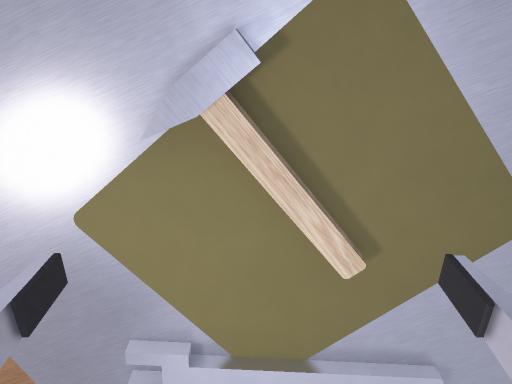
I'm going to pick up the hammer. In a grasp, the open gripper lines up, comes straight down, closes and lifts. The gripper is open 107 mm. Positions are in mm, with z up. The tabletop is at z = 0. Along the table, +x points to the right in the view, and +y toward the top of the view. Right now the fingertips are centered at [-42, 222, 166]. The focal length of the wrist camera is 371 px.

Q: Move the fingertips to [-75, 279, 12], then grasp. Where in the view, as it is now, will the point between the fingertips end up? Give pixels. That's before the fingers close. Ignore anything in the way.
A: [198, 35]

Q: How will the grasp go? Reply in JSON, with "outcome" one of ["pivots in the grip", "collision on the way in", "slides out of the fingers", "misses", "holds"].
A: {"outcome": "slides out of the fingers"}
